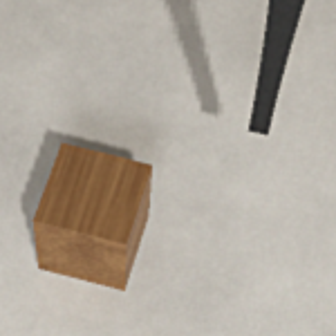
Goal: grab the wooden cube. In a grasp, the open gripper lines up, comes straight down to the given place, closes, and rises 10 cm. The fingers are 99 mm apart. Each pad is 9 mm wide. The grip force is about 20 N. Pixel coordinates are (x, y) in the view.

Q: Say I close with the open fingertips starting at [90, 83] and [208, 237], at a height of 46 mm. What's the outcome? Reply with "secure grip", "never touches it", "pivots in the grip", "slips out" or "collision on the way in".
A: never touches it
